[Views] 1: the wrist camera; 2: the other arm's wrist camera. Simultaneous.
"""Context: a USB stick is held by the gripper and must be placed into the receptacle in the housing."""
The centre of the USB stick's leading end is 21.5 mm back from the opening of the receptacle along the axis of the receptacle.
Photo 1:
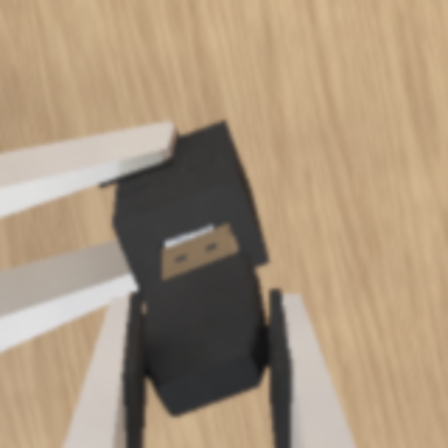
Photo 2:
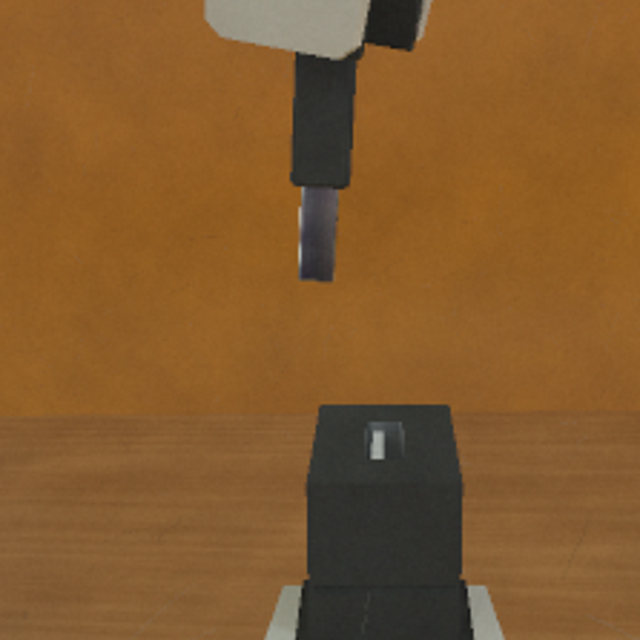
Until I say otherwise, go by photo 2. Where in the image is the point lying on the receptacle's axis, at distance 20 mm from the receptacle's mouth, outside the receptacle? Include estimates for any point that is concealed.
(384, 288)
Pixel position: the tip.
(317, 269)
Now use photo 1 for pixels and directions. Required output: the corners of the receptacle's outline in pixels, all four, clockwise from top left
(157, 244), (217, 222), (225, 244), (165, 265)
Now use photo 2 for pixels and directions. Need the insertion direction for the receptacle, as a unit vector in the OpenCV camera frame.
[0.00, 0.98, 0.22]
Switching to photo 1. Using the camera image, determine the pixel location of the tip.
(199, 247)
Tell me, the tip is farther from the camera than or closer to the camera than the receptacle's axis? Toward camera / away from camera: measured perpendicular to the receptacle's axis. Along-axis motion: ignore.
closer
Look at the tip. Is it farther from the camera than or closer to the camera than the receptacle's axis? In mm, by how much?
closer, 9.2 mm
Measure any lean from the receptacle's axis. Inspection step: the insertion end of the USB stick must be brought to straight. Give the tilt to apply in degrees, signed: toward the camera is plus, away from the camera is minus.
-4°
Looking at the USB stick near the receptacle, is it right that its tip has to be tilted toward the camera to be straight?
No
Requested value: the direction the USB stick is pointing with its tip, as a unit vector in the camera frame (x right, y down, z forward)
[-0.03, -0.25, 0.97]
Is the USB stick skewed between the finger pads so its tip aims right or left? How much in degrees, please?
left, 2°
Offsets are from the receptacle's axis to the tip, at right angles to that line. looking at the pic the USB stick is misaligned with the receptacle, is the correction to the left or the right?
to the left
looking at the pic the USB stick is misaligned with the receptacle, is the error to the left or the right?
to the right
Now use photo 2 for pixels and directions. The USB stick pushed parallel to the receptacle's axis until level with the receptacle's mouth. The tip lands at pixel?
(319, 428)
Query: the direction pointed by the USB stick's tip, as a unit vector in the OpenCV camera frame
[-0.06, 0.97, 0.24]
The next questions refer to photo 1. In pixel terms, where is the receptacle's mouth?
(191, 244)
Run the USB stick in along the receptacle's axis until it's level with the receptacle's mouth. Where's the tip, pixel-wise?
(194, 197)
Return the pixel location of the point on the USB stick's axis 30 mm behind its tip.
(207, 354)
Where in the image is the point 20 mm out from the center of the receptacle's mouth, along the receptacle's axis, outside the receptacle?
(195, 294)
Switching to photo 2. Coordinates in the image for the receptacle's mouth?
(384, 439)
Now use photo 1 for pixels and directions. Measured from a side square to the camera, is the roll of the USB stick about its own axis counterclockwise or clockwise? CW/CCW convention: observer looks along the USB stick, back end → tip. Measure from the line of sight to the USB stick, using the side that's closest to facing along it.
counterclockwise
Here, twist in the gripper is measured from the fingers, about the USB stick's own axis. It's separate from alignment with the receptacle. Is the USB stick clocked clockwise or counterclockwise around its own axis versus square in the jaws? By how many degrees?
counterclockwise, 21°
